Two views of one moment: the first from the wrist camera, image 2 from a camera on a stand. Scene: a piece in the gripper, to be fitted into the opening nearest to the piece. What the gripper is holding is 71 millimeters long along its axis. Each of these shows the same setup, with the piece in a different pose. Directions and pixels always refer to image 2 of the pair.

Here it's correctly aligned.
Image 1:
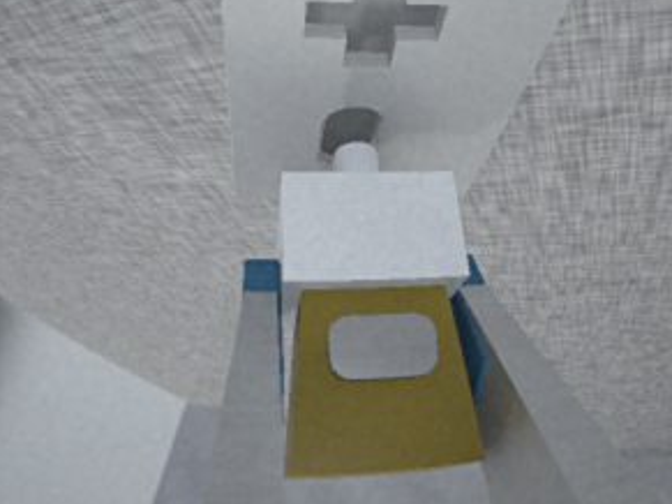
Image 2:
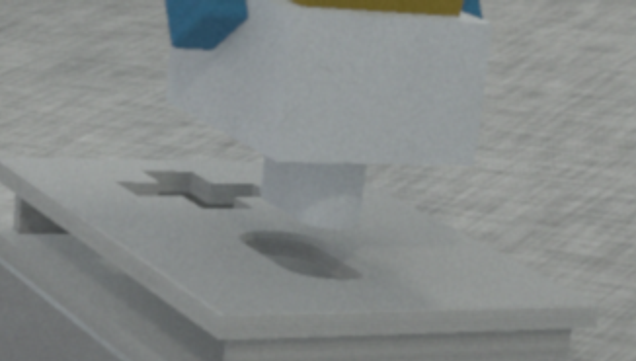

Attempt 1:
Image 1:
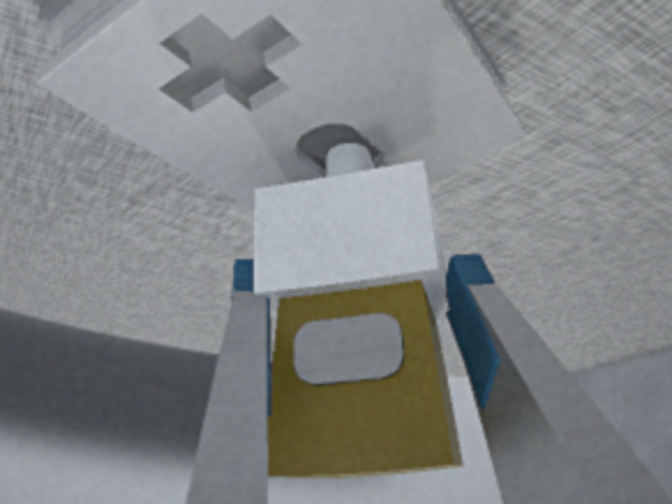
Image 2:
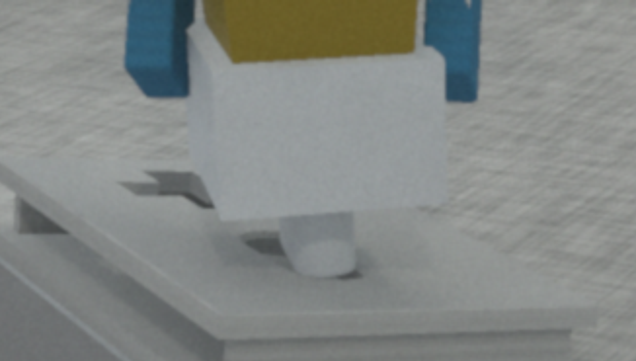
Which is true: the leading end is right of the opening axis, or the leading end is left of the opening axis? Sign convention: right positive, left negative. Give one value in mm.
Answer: +2.3

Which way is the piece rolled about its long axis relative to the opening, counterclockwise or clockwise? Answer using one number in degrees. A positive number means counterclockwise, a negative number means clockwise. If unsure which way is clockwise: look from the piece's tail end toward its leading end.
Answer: -17

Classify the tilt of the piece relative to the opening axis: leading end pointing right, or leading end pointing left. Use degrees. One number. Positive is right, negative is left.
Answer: +9
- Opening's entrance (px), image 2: (303, 254)

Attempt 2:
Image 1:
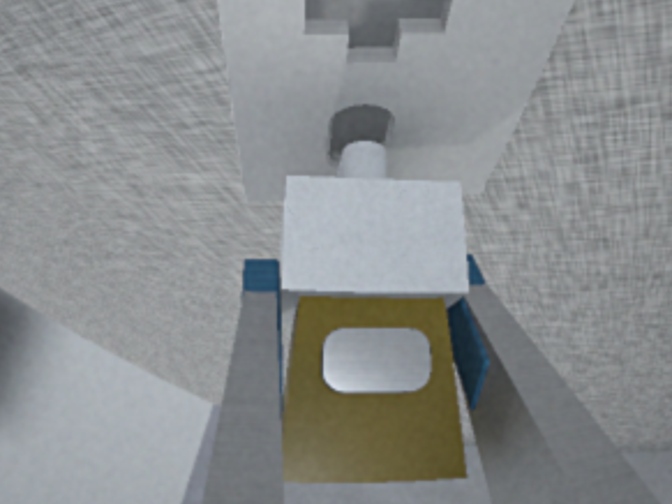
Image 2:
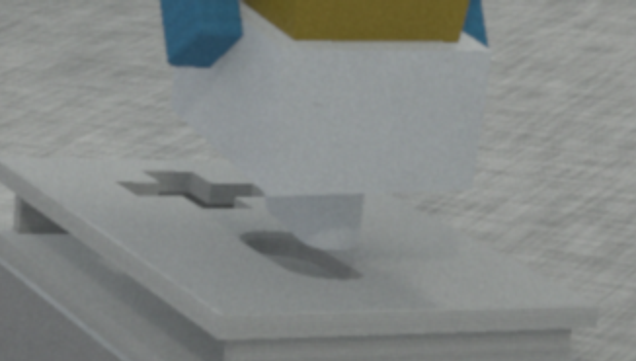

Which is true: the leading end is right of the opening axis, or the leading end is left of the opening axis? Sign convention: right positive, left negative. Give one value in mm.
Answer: +0.5

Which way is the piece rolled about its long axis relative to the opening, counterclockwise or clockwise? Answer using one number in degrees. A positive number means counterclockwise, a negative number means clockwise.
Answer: -3

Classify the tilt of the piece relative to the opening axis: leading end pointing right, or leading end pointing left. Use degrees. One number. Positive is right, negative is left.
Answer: 0
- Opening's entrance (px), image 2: (303, 254)

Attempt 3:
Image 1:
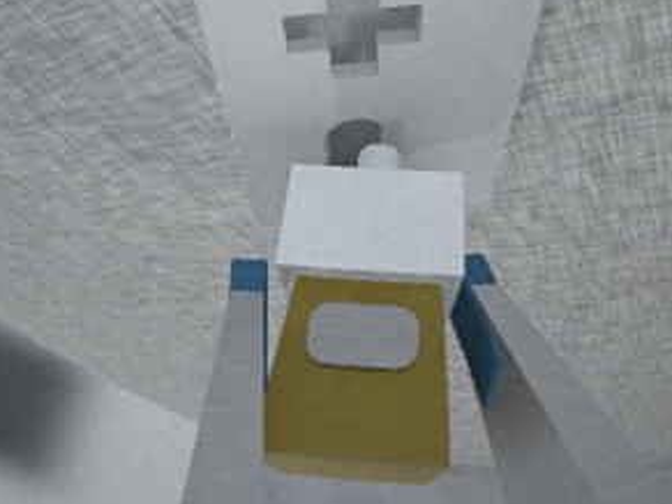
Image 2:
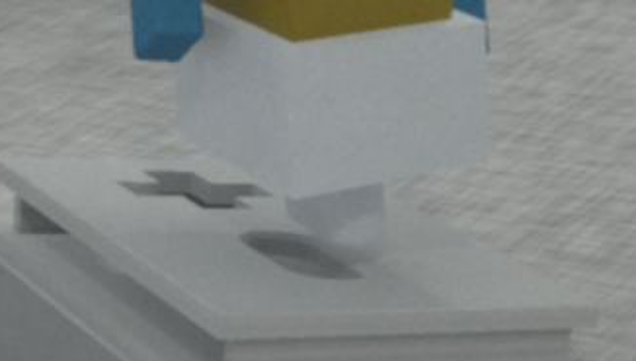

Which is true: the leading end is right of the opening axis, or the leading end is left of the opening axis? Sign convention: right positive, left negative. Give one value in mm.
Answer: +4.6

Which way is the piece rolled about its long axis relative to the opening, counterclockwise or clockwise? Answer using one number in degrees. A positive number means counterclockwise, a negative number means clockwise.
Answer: 0

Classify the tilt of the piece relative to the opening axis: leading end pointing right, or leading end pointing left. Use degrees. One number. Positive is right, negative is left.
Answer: +9
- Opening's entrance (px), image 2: (303, 254)

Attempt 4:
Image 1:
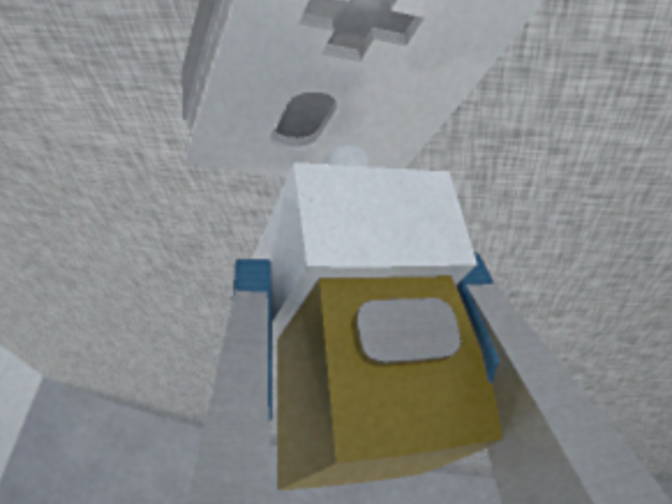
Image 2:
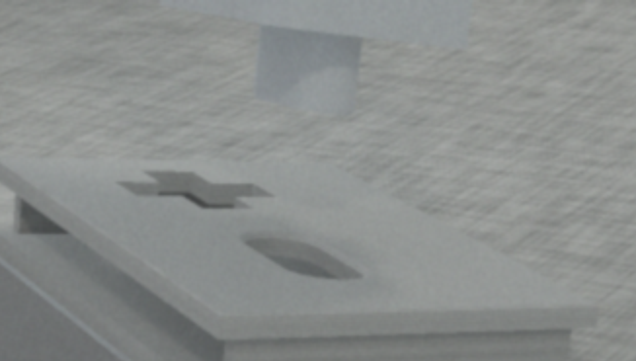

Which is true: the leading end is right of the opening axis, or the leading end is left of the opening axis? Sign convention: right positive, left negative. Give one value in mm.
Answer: -2.9

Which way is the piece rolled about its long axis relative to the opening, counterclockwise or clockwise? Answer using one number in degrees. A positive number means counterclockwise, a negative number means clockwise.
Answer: +2
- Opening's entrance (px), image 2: (303, 254)

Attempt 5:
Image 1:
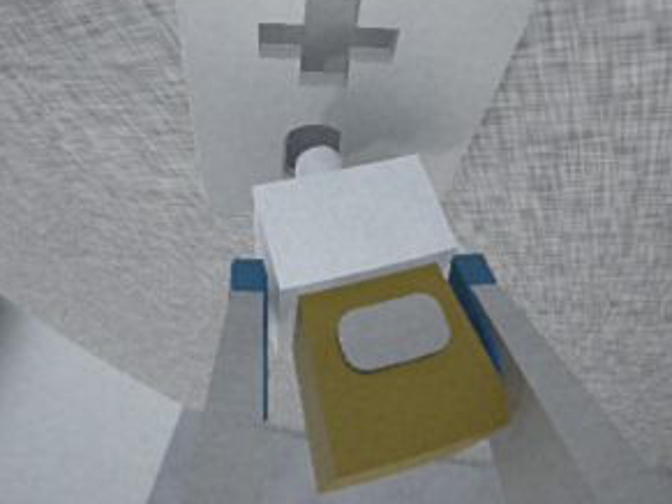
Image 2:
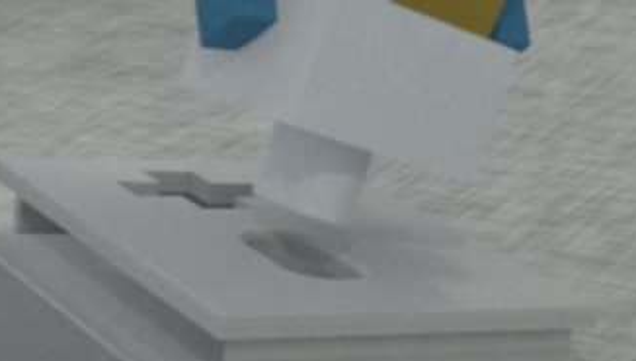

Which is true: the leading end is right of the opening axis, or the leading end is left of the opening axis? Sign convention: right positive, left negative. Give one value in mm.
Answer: -1.5

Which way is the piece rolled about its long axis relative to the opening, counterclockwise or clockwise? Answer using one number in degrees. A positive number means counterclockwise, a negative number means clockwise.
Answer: 0

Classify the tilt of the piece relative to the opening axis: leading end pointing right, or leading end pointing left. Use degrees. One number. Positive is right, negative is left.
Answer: -11
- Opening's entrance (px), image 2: (303, 254)
